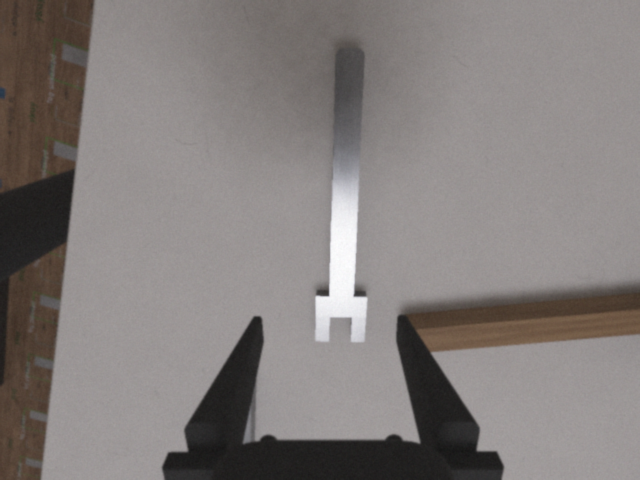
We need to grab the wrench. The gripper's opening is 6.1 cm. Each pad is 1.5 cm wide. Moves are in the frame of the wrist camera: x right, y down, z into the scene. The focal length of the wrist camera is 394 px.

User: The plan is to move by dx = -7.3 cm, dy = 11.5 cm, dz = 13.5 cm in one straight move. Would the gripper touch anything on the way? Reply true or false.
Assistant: false

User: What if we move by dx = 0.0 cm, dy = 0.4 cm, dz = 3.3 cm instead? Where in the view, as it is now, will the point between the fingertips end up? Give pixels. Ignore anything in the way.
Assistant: [328, 322]

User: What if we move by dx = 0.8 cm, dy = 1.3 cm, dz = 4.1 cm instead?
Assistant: [341, 335]

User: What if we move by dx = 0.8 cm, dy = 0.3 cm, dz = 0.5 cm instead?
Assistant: [345, 332]

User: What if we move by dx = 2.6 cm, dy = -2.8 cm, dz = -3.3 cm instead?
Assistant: [401, 274]
